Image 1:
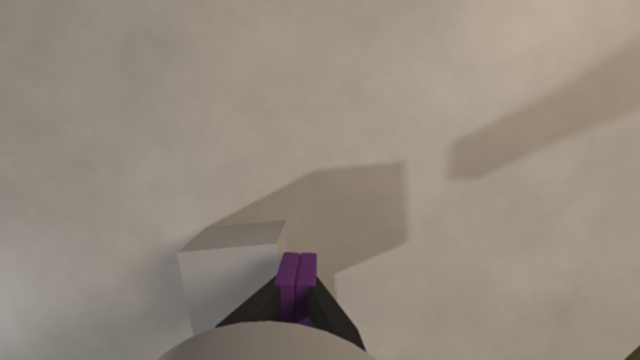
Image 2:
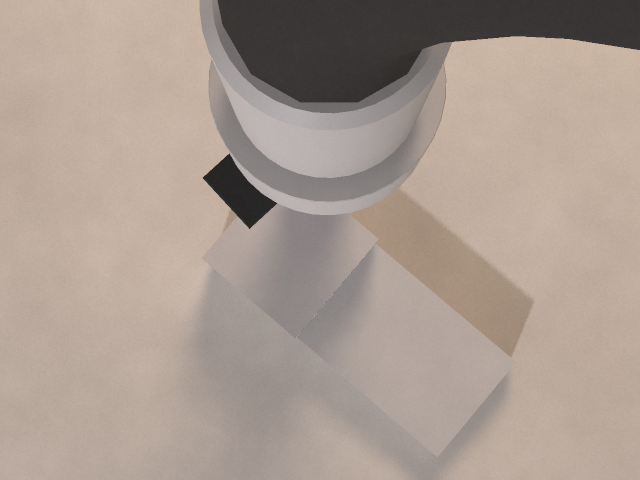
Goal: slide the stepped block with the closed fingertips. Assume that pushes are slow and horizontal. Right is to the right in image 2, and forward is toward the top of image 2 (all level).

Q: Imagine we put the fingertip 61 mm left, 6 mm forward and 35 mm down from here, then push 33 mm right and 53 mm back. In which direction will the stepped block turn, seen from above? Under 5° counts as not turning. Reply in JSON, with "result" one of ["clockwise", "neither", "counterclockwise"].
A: {"result": "counterclockwise"}
